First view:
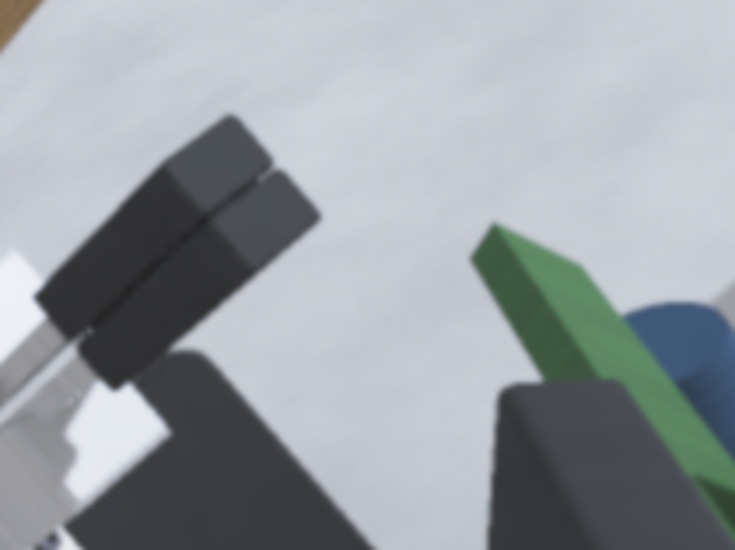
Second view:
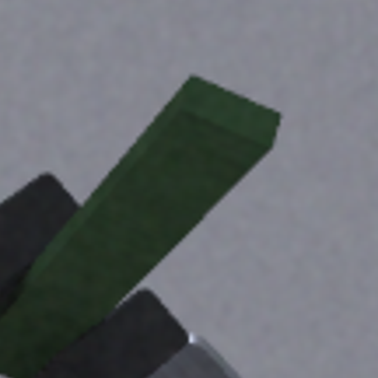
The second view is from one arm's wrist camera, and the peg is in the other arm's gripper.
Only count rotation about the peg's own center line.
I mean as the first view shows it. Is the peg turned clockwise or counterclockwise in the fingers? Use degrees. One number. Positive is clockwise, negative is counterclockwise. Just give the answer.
30.3
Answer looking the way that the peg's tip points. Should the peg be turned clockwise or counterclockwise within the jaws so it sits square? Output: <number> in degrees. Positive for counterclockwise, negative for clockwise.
30.3
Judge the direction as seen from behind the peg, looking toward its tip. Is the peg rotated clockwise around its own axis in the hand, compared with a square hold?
yes
